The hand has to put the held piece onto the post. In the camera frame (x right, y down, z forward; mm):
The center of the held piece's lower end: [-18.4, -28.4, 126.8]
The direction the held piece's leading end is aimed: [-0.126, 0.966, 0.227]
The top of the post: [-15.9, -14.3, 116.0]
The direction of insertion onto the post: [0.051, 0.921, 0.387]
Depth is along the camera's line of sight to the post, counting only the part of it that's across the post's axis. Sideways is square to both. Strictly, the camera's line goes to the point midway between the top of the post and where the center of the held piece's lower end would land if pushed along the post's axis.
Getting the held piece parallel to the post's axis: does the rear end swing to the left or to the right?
Left

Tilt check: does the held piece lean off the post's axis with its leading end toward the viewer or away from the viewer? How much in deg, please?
Toward, 8.0 deg

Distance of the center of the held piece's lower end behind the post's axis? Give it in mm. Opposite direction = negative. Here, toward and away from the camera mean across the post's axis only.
+15.5
